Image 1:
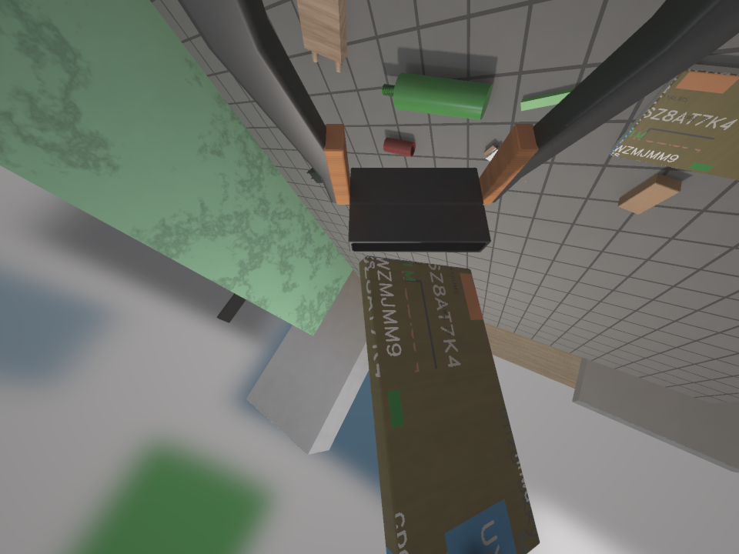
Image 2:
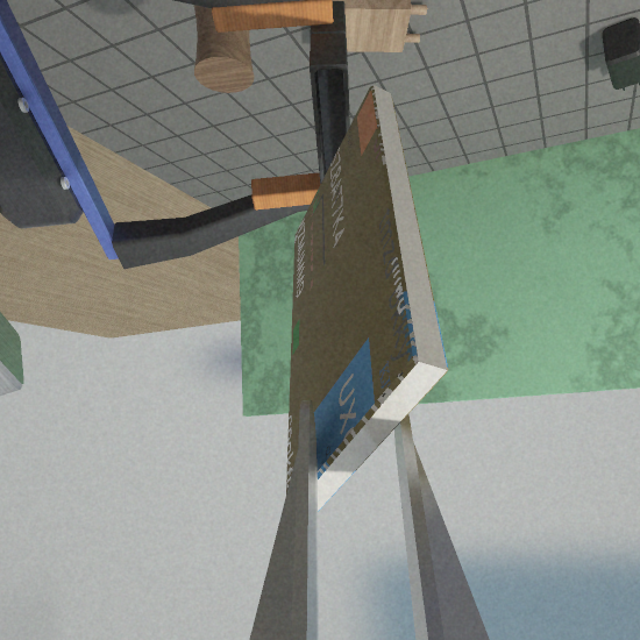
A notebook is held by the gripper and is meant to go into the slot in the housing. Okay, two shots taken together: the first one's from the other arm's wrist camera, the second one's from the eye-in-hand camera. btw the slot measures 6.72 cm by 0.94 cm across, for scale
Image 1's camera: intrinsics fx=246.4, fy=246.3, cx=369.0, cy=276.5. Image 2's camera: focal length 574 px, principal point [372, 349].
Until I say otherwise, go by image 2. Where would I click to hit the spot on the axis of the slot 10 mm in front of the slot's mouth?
[335, 175]
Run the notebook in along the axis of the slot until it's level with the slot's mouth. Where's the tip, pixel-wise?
[338, 156]
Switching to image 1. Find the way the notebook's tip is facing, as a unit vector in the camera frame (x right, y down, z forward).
[-0.10, -0.94, 0.33]
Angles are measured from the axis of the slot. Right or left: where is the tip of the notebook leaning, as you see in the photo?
left
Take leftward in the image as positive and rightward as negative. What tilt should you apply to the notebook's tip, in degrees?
-5.4°
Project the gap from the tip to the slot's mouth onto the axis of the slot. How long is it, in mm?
9.3 mm
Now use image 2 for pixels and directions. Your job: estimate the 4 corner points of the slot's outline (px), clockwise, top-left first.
[314, 70], [343, 69], [350, 226], [328, 227]
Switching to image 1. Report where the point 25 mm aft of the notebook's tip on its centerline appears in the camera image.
[429, 314]
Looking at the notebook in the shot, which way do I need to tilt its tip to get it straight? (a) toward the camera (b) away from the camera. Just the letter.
b
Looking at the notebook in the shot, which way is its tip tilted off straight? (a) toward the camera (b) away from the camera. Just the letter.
a
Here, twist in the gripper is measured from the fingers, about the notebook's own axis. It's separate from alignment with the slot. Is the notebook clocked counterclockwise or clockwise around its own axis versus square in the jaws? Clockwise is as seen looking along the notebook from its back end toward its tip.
Clockwise
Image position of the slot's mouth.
[417, 247]
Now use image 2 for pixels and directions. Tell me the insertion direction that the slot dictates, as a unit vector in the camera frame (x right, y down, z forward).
[-0.05, -0.81, 0.59]
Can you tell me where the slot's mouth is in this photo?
[334, 158]
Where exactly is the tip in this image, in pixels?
[339, 171]
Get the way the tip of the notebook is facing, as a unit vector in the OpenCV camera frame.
[-0.07, -0.74, 0.67]
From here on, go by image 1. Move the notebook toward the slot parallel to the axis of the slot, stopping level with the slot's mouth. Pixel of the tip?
[418, 248]
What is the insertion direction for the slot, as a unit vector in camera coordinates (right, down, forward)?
[0.00, -0.94, 0.35]
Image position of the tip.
[420, 265]
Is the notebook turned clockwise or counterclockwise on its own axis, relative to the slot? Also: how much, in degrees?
28.2 deg clockwise
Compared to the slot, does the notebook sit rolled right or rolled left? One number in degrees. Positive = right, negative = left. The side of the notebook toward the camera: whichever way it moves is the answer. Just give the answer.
+28.2
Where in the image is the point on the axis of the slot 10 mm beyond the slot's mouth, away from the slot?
[419, 265]
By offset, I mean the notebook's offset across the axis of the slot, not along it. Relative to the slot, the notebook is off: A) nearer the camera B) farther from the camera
B
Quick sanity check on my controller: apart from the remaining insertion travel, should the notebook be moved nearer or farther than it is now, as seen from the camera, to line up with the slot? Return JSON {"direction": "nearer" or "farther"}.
{"direction": "nearer"}
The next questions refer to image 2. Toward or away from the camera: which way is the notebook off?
Toward the camera
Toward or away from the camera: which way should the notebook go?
Away from the camera
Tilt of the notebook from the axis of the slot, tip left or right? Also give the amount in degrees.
0.9 deg left
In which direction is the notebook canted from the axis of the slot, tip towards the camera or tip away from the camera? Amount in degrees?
5.9 deg away
